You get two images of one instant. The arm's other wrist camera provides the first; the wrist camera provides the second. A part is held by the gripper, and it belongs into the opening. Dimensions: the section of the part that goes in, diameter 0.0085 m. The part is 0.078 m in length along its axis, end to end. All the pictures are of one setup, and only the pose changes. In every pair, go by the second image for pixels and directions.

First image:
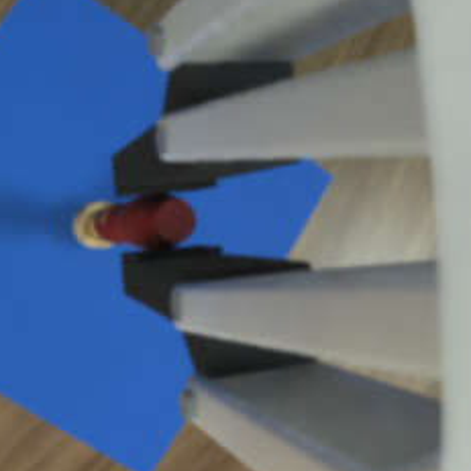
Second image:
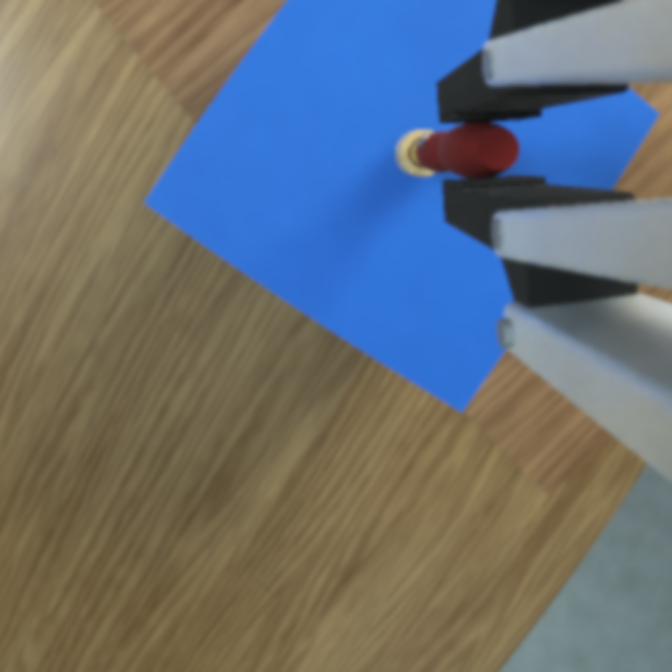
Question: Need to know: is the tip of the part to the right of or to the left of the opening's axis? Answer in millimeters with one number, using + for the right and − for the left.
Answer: 0
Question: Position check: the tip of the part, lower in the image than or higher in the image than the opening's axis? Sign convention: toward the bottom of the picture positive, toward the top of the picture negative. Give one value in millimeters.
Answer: 0
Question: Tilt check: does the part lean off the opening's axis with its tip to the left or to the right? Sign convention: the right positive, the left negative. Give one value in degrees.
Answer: 0
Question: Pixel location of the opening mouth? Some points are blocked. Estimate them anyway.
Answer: [423, 153]
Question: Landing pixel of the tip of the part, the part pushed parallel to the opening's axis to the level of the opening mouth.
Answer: [423, 153]
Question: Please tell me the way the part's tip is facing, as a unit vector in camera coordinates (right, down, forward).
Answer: [-0.22, -0.05, 0.97]

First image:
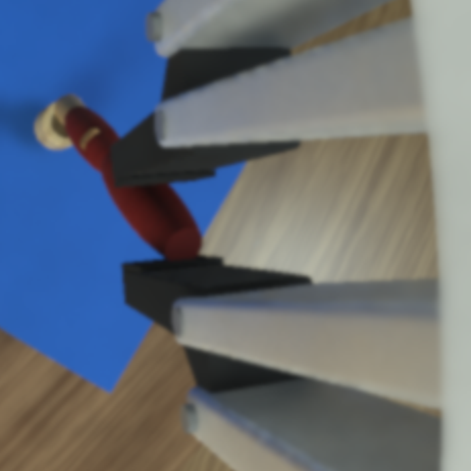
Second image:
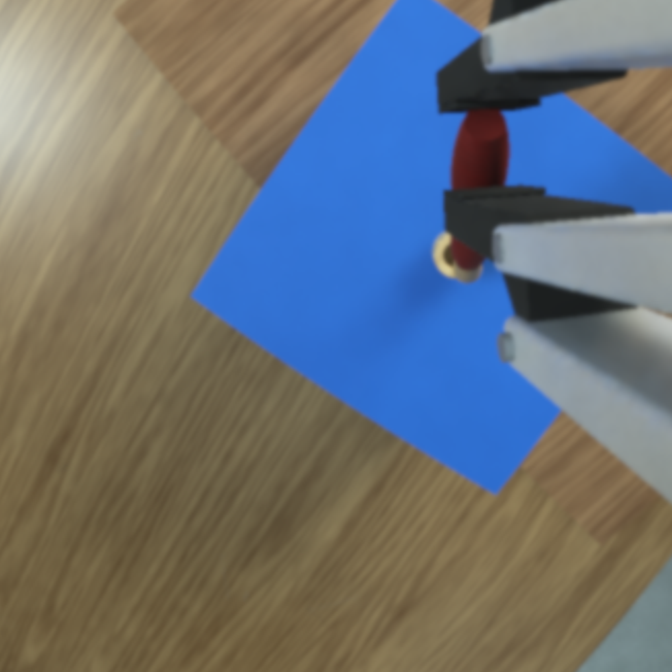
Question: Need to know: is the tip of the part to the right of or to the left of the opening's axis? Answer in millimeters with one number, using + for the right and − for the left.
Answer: 2
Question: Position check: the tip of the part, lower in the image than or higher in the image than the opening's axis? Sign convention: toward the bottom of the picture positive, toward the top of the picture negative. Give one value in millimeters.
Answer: 3
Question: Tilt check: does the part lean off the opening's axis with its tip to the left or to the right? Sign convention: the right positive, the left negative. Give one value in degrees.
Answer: 3
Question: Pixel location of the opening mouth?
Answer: [457, 255]
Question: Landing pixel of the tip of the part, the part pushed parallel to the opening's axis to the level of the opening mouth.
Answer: [463, 265]
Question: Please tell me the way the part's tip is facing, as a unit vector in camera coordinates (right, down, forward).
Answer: [-0.02, 0.47, 0.88]
